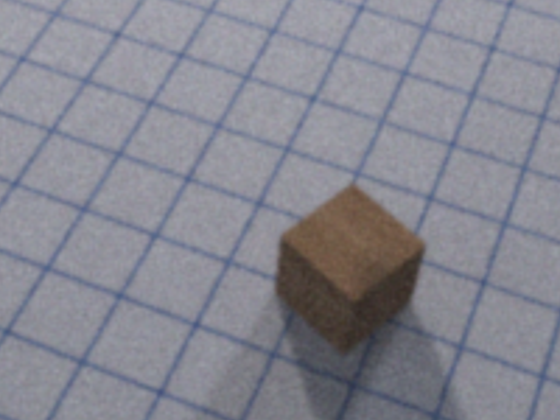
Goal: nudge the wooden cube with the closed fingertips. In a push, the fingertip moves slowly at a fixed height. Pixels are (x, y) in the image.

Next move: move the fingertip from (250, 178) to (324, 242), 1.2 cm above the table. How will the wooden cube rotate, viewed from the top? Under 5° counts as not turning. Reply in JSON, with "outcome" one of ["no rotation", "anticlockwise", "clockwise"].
{"outcome": "no rotation"}
